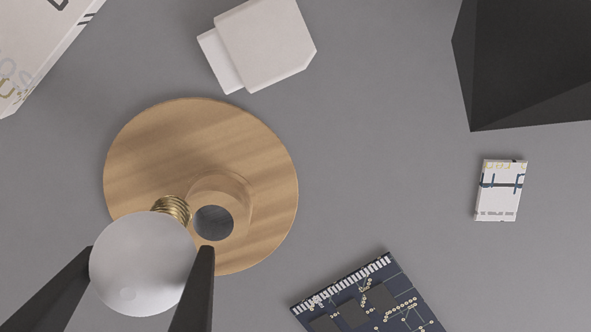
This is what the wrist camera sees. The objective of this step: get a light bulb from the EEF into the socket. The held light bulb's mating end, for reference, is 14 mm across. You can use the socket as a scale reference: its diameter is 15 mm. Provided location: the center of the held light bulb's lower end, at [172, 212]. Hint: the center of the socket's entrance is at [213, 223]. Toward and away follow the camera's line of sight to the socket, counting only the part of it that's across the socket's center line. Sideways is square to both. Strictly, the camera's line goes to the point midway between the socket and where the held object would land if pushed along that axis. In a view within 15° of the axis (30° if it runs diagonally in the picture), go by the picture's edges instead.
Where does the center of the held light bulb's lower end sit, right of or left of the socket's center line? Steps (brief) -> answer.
Leading end at [172, 212], socket at [213, 223]
Gap along the axis ≈ 7.3 mm
Pushed straight in, it lands at [177, 203]
Its miss has a component of 40.7 px left
Scale that way ≈ 2.82 px/mm
Offset = 40.7 / 2.82 = 14.4 mm
Answer: Left
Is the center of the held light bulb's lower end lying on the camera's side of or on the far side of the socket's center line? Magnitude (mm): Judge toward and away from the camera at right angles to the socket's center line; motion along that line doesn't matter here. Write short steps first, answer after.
Leading end at [172, 212], socket at [213, 223]
Gap along the axis ≈ 7.3 mm
Pushed straight in, it lands at [177, 203]
Its miss has a component of 4.9 px towards the camera
Scale that way ≈ 2.46 px/mm
Offset = 4.9 / 2.46 = 2.0 mm
Answer: Camera's side, 2.0 mm
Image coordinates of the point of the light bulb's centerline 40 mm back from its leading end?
[134, 281]
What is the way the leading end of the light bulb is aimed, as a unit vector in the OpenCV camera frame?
[0.00, -0.36, 0.93]
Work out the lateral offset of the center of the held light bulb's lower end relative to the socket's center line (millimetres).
14.6 mm
